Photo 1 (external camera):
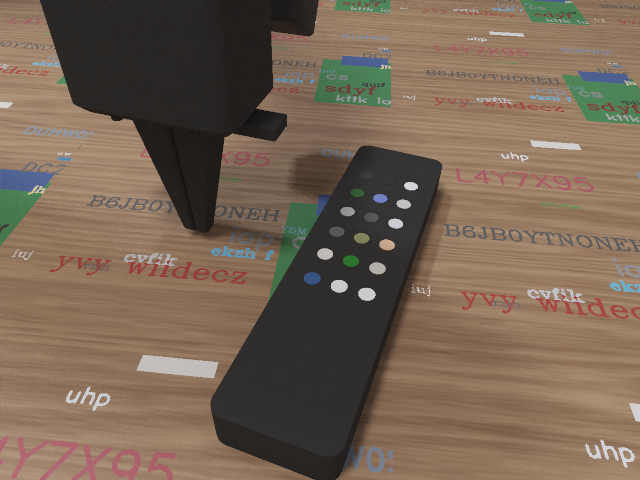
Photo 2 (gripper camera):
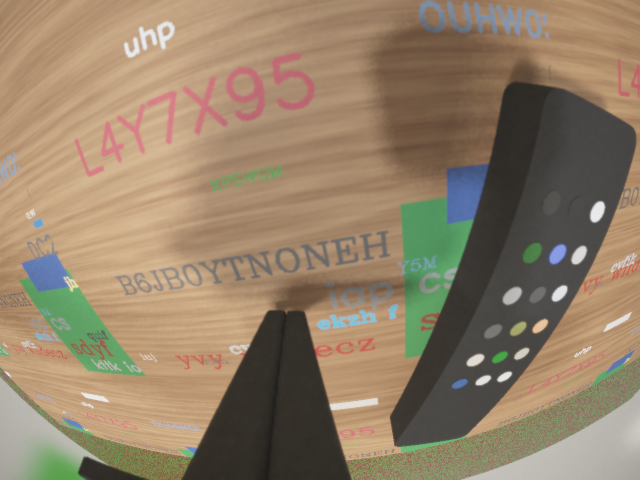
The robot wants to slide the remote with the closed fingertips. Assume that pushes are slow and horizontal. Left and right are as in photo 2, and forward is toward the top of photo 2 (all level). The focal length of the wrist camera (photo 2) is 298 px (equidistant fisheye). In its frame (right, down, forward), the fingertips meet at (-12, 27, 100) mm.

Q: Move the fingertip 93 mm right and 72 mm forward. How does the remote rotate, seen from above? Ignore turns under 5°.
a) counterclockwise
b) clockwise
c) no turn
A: b

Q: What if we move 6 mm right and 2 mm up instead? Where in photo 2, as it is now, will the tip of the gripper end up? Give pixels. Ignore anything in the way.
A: (303, 321)
